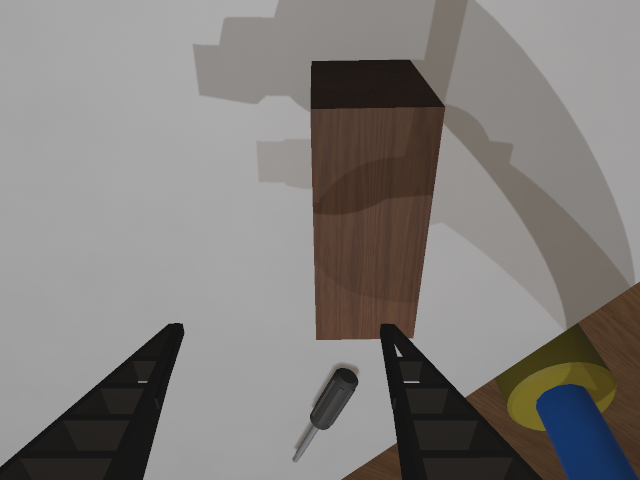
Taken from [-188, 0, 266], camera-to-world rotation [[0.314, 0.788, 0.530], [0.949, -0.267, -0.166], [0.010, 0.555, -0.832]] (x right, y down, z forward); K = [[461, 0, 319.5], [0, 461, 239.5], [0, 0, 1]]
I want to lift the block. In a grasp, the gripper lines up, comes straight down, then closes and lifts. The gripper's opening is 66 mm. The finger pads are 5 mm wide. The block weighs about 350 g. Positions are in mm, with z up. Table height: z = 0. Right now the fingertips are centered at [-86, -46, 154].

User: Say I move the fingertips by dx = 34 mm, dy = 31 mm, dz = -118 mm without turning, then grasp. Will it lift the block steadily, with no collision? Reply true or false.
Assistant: true

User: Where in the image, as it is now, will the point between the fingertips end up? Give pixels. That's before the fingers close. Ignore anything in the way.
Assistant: [365, 211]

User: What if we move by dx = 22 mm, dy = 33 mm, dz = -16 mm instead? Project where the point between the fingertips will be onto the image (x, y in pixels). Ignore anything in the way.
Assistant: [385, 316]

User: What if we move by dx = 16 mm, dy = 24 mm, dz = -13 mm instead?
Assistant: [359, 316]
